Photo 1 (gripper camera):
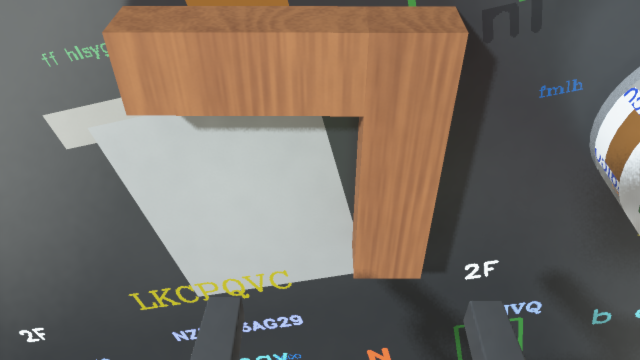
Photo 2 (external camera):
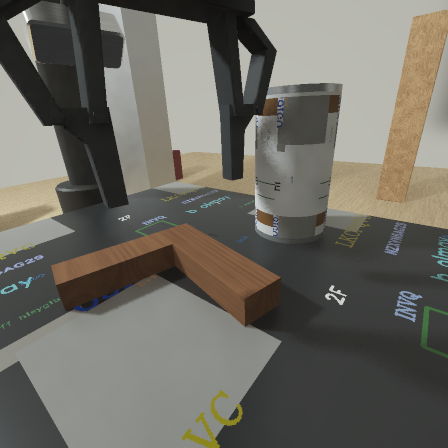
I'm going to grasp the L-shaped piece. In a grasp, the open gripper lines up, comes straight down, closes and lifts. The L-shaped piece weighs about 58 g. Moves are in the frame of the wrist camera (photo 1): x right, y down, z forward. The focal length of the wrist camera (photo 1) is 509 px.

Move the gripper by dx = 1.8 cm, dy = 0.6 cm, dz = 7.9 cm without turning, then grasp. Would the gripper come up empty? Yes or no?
Yes

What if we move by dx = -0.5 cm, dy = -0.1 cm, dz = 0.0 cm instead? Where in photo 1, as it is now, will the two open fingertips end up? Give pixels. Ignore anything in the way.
(225, 305) and (448, 308)

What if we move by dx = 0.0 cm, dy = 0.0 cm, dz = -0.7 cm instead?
(239, 315) and (474, 318)
